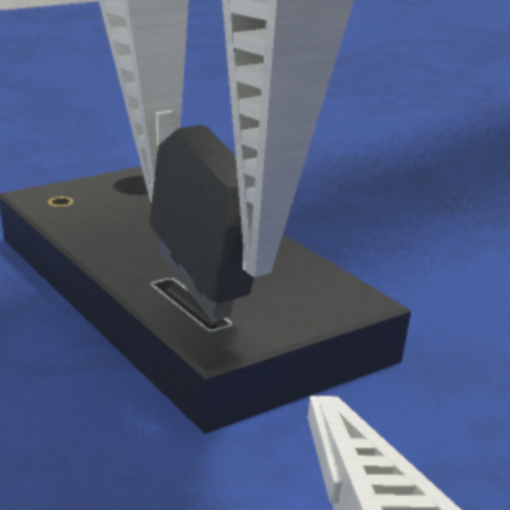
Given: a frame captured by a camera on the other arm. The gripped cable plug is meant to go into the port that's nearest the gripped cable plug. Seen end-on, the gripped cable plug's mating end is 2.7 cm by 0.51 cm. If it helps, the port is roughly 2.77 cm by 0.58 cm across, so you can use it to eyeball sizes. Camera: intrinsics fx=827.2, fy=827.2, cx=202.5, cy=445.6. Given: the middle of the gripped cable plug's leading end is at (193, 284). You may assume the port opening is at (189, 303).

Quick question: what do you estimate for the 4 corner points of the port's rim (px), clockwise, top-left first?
(151, 283), (171, 278), (231, 324), (210, 330)
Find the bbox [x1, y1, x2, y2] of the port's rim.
[151, 278, 231, 330]
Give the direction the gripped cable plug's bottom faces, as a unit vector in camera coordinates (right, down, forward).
[-0.14, 0.64, 0.75]
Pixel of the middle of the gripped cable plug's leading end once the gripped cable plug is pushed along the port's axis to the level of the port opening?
(193, 302)
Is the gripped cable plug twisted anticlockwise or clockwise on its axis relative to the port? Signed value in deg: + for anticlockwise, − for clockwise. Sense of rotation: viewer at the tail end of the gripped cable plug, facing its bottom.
-2
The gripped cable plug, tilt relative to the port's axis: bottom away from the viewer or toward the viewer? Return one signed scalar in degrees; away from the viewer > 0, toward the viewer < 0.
+12
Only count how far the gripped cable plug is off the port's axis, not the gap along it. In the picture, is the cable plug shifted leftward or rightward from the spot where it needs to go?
It's shifted rightward.
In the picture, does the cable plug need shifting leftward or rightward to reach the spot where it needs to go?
It needs shifting leftward.
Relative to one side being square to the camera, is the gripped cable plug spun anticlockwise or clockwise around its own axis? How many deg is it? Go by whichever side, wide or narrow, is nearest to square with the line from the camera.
Anticlockwise, 35°
